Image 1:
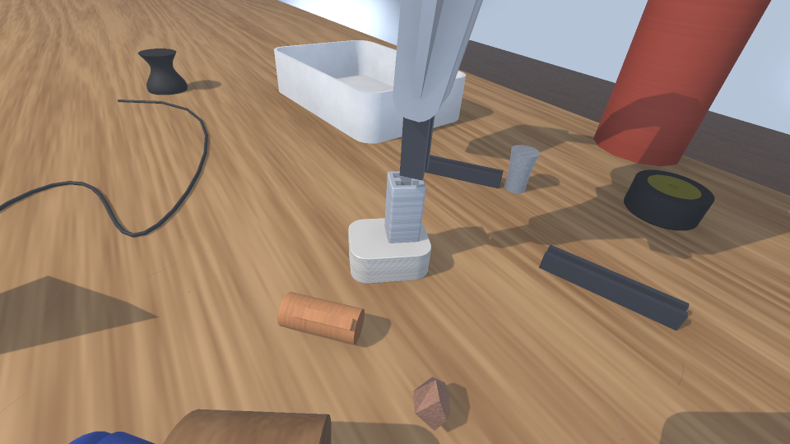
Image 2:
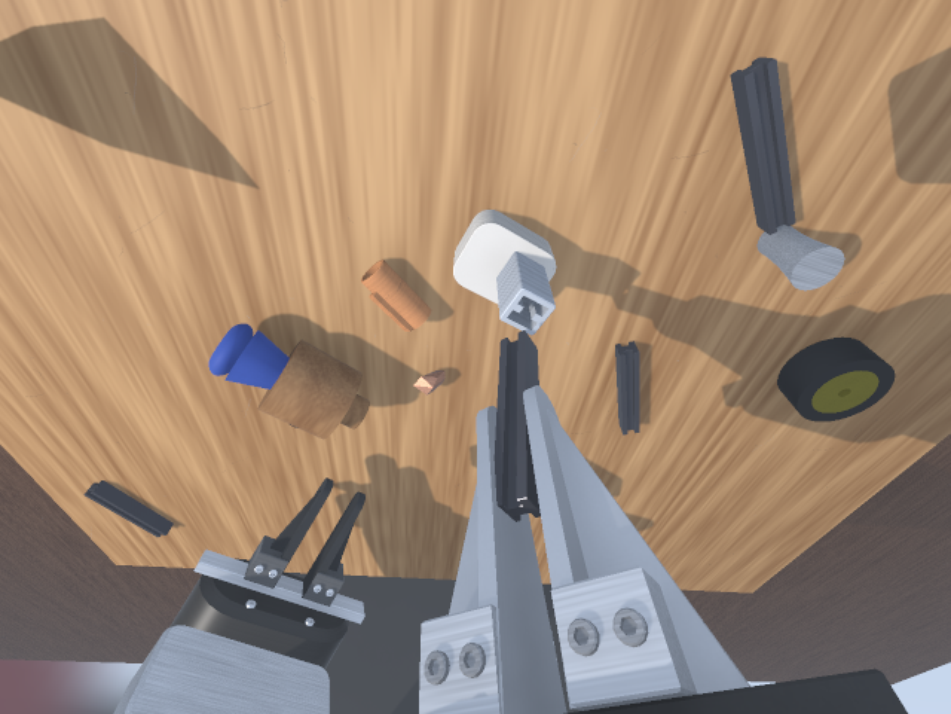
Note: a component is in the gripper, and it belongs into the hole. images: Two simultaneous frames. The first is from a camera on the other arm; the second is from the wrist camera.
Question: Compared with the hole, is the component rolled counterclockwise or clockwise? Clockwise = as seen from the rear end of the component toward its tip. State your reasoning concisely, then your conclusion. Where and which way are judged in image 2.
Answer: Across its tip, its midline runs from (507, 348) to (531, 338)
Matched to the hole, that would run from (511, 352) to (526, 335)
So it's rolled about 27° clockwise
=> Clockwise
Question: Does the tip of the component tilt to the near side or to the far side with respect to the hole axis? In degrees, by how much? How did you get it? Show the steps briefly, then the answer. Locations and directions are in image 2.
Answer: Tip at (519, 343)
50 mm back along its center line: (518, 465)
If it were straight, that would be at (534, 458)
The difference has a component of 5.8 px to the far side
At about 2.34 px/mm, that's 5.8 / 2.34 = 2.5 mm
Its rear end leans asin(2.5 / 50) = 3° that way, so its tip points to the near side
=> Near side, 3 deg
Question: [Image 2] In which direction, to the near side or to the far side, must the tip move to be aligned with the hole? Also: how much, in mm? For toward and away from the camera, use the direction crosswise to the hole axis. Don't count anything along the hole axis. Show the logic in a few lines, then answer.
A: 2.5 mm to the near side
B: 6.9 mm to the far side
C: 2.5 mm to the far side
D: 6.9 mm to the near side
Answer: Image 2: tip at (519, 343), hole at (527, 313)
Image 1: tip at (414, 172), hole at (406, 178)
Let g be the gap along the axis, d the offset away from image 2's camera, and s the offset to the right in image 2
s ≈ -4.7 mm
In image 2 it looks 10.0 mm out along the axis: 0.55 g + 0.83 d + 0.02 s = 10.0
In image 1 it looks 3.1 mm out along the axis: 0.87 g - 0.28 d + 0.4 s = 3.1
Solving: g = 7.9 mm, d = 6.9 mm
=> D
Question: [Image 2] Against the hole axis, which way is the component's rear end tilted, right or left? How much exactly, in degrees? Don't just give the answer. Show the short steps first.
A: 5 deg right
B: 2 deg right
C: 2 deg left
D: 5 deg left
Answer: Tip at (519, 343)
50 mm back along its center line: (518, 465)
If it were straight, that would be at (534, 458)
The difference has a component of 17.3 px left
At about 3.79 px/mm, that's 17.3 / 3.79 = 4.6 mm
Its rear end leans asin(4.6 / 50) = 5° that way, so its tip points right
=> D
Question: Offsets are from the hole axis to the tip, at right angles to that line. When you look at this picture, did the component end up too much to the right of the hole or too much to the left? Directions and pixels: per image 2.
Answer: left
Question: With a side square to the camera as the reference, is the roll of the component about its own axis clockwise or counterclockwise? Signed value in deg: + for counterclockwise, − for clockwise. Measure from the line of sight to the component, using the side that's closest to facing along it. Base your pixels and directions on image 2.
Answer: 29
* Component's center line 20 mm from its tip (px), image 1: (418, 128)
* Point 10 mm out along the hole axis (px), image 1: (408, 158)
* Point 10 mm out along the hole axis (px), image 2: (530, 329)
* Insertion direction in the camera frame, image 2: [0.00, -0.63, 0.78]
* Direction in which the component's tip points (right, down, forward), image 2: [0.08, -0.68, 0.73]
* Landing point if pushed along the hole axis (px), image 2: (517, 330)
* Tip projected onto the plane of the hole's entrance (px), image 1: (412, 188)
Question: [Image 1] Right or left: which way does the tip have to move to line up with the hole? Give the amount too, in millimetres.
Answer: Left, 3.0 mm
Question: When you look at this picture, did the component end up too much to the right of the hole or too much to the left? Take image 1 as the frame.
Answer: right
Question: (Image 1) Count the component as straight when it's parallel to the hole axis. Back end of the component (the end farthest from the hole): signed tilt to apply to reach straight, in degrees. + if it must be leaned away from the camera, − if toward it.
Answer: 6°
